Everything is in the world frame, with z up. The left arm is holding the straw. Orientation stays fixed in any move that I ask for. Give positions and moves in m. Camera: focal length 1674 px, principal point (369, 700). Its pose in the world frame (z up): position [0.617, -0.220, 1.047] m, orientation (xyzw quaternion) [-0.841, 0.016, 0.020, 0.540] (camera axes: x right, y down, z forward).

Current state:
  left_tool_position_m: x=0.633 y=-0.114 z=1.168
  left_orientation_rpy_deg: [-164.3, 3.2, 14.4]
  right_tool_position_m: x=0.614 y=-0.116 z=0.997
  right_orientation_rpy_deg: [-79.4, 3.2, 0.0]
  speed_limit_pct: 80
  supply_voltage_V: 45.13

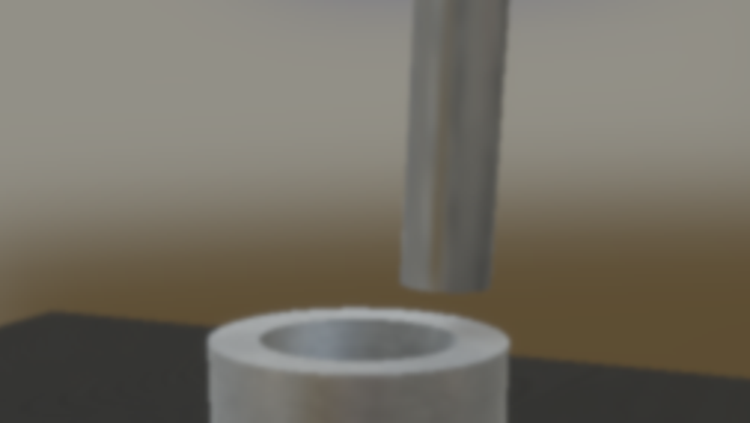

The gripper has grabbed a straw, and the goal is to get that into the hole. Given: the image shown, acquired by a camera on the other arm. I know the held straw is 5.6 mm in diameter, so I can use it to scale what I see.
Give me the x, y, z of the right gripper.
x=0.614 y=-0.116 z=0.997
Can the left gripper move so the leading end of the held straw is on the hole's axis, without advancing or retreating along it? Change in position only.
x=-0.005 y=-0.003 z=0.000
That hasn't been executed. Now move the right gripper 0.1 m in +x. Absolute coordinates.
x=0.714 y=-0.116 z=0.997
